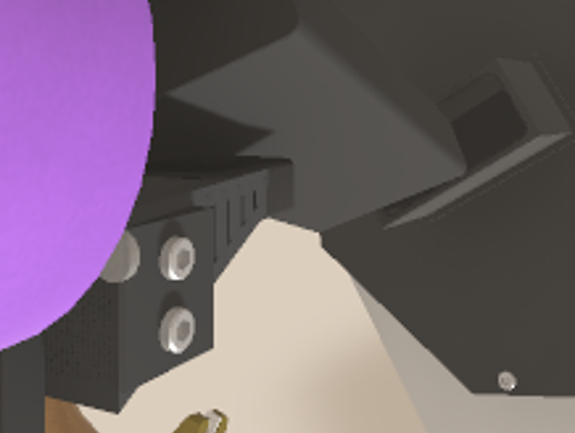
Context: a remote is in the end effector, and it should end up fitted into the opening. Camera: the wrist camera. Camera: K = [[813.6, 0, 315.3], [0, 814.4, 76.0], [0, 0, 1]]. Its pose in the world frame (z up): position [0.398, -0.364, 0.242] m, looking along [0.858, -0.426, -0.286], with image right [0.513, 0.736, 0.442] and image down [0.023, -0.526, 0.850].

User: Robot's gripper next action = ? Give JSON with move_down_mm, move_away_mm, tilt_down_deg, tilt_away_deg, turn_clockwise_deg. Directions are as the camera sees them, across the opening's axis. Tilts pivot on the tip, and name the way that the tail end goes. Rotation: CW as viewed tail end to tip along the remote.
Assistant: {"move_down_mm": -4.7, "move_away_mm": -13.3, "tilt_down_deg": 13, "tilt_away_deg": 11, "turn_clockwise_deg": -6}
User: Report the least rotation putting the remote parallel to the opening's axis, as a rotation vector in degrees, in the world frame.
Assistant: [0, 9, 15]
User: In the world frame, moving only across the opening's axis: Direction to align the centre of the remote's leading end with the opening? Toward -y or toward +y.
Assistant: +y
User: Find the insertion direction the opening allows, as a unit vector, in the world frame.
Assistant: [1.00, 0.00, 0.00]
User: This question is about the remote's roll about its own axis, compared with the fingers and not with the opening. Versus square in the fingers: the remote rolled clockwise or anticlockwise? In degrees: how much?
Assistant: anticlockwise, 25 degrees
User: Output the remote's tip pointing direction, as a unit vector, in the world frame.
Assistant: [0.96, -0.25, 0.15]
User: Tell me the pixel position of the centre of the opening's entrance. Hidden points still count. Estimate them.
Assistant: (436,146)
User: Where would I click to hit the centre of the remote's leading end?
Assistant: (379,174)
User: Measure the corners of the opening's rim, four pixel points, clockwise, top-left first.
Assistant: (355,159), (492,71), (528,132), (385,216)
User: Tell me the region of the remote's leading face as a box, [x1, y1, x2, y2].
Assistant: [295, 113, 470, 235]
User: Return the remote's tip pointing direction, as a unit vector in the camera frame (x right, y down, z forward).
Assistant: [0.37, 0.28, 0.89]
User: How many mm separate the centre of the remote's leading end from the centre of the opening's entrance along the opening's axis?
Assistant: 7.9 mm
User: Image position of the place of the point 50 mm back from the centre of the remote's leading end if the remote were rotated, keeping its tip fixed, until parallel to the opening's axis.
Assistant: (266,195)
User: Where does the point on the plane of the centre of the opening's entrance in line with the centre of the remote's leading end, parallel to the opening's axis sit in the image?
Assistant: (392,172)
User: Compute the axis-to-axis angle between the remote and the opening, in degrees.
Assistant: 17 degrees
